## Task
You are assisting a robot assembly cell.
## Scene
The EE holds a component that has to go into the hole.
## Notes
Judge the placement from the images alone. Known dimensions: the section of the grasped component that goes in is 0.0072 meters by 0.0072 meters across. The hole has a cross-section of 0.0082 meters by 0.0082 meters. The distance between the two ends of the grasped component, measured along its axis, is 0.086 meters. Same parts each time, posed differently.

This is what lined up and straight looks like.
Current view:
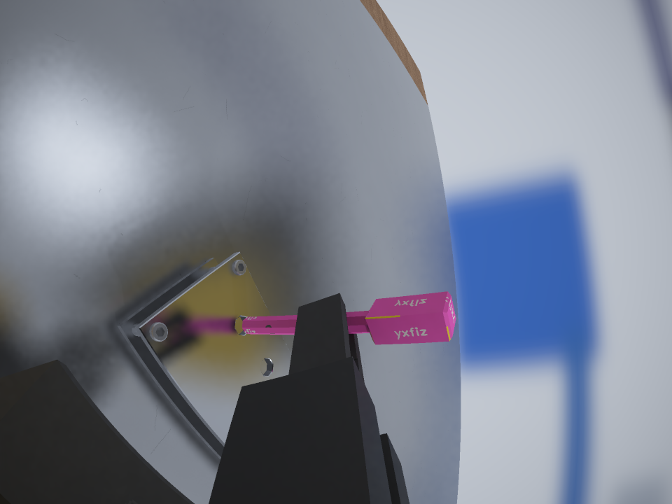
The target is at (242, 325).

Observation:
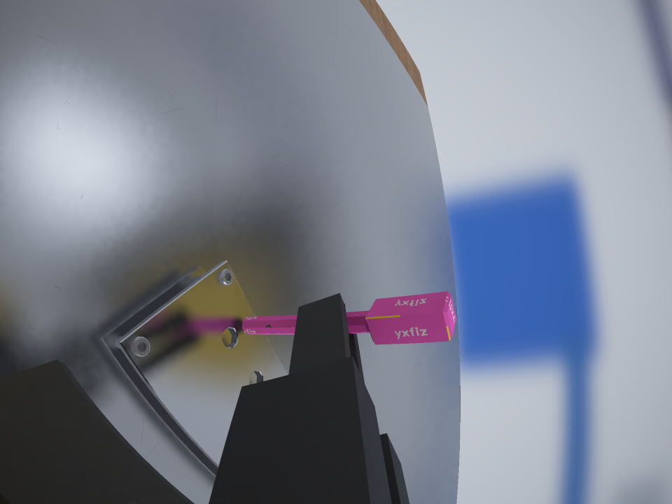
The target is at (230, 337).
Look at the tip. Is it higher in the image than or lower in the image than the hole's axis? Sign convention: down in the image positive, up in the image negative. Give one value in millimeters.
-5.4

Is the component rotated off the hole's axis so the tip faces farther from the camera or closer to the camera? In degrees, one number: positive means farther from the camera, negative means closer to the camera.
0

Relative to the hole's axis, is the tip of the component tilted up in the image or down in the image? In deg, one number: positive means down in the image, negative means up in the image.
0

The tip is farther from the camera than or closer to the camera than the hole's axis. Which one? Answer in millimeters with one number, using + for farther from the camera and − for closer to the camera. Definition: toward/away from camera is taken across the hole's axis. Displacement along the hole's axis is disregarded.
7.5

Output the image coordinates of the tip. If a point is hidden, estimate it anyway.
(248, 325)

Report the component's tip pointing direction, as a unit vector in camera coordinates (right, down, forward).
[-0.85, 0.15, 0.51]

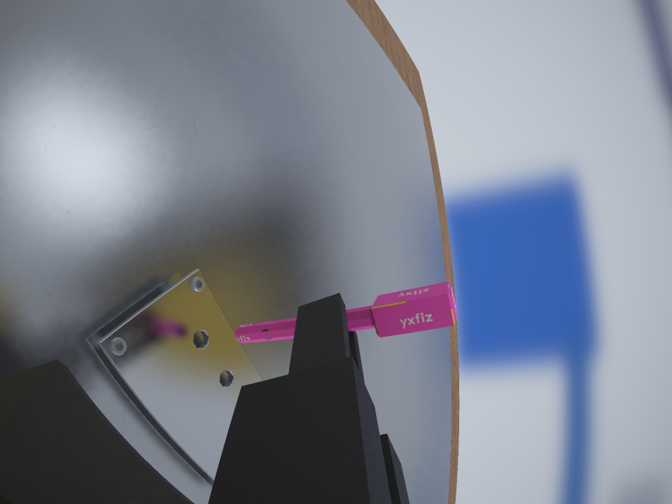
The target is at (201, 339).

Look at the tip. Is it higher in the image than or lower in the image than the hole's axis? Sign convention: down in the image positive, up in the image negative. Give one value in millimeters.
-3.3

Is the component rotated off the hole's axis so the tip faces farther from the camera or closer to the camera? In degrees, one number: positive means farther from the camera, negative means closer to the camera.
-7

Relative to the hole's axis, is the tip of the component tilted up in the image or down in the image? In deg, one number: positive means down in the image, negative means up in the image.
6

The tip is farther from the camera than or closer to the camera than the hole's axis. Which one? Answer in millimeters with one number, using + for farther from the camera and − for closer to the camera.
3.9

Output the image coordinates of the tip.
(241, 334)

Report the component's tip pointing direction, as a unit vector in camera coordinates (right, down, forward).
[-0.90, 0.22, 0.38]

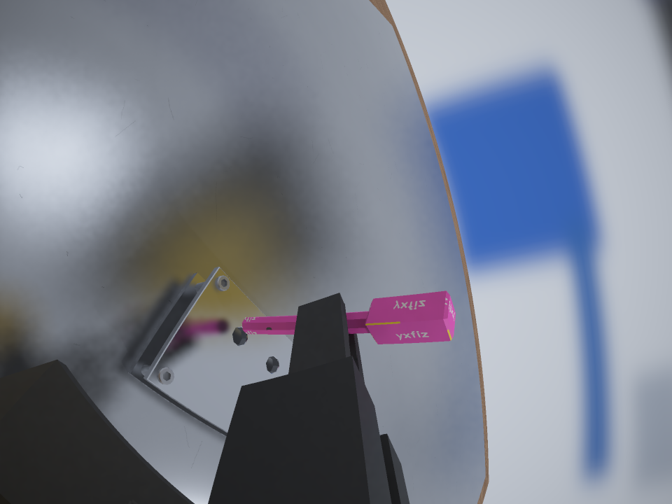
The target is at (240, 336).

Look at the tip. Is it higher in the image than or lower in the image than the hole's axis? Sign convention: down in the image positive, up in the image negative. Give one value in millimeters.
-4.8

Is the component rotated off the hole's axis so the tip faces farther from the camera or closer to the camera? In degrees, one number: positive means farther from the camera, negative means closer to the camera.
-3

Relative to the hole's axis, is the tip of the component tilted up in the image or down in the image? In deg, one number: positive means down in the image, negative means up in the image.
-2

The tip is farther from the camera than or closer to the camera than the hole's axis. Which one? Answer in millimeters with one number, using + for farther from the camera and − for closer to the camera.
-2.7

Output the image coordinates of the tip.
(248, 325)

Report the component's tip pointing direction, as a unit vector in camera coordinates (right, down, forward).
[-0.85, 0.15, 0.51]

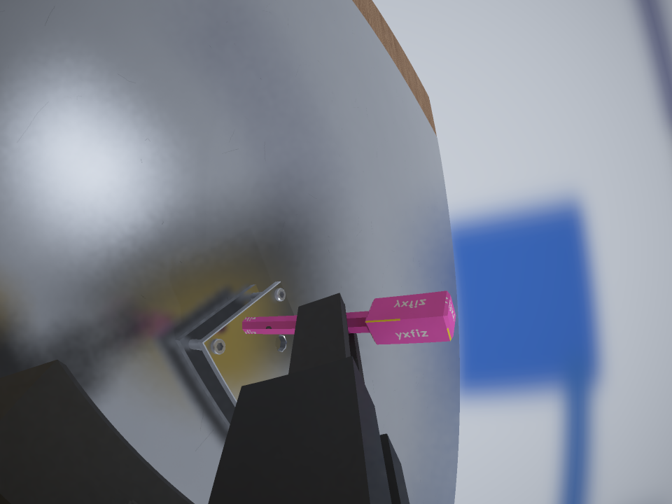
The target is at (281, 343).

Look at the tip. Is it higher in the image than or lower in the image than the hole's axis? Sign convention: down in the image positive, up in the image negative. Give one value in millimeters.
-8.2

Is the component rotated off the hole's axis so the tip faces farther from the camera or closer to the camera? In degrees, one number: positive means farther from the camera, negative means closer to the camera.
0

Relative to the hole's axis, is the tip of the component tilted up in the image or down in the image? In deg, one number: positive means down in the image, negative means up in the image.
0

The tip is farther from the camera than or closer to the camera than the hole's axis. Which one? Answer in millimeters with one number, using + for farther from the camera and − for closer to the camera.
-32.5

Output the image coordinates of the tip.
(248, 325)

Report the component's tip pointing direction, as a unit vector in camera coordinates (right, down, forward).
[-0.85, 0.15, 0.51]

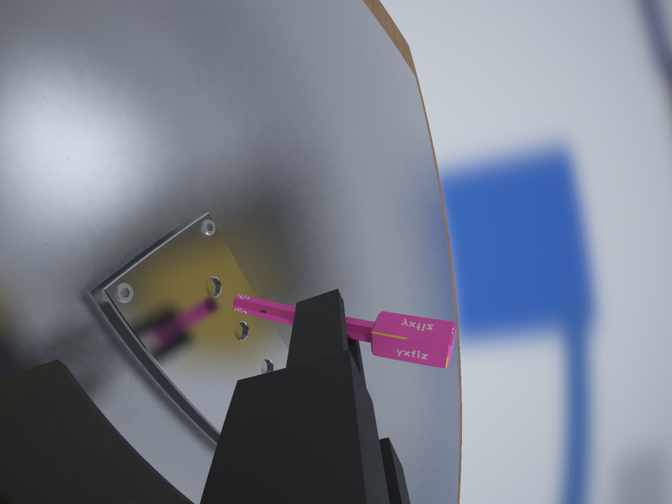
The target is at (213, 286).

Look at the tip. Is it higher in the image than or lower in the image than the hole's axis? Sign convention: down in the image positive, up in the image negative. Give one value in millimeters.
7.8

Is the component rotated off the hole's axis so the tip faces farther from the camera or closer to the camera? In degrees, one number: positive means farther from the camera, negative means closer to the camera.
-7

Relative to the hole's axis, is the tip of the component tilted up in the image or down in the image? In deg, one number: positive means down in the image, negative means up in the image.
-14

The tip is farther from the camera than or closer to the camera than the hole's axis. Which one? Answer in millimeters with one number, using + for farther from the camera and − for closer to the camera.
4.9

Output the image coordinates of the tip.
(238, 302)

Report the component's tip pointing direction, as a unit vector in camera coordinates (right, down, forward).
[-0.91, -0.10, 0.41]

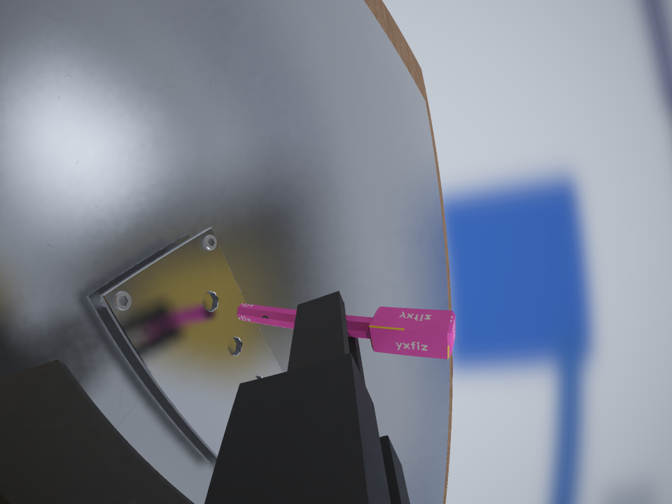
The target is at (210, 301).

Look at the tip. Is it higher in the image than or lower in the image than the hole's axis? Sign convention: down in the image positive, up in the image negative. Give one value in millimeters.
4.7

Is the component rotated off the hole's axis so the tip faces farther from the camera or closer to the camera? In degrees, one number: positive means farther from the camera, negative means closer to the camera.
-3

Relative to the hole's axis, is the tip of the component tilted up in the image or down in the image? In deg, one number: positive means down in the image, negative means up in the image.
-6

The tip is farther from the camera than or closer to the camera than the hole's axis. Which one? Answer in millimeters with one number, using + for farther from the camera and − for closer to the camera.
8.2

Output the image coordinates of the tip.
(242, 311)

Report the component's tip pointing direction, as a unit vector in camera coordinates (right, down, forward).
[-0.88, 0.00, 0.47]

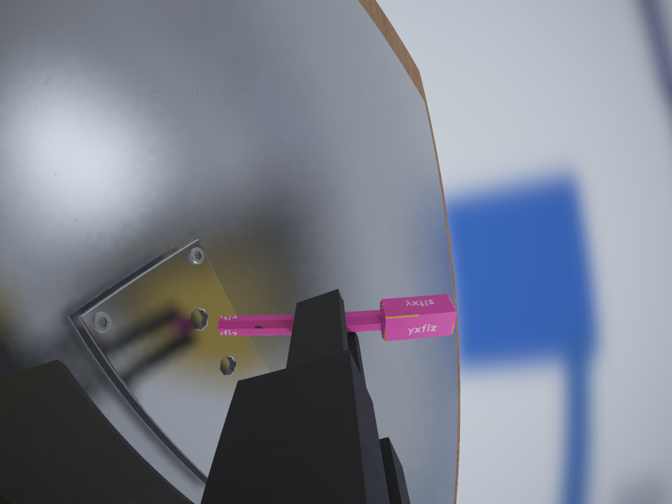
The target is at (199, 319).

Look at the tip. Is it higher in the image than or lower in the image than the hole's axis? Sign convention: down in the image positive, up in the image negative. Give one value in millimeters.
2.5

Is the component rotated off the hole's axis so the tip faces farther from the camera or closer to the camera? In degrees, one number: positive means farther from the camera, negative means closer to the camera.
-29

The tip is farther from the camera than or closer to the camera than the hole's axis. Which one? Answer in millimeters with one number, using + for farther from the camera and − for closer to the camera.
1.8

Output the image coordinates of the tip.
(222, 325)

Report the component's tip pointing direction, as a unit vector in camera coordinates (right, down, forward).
[-1.00, 0.06, 0.04]
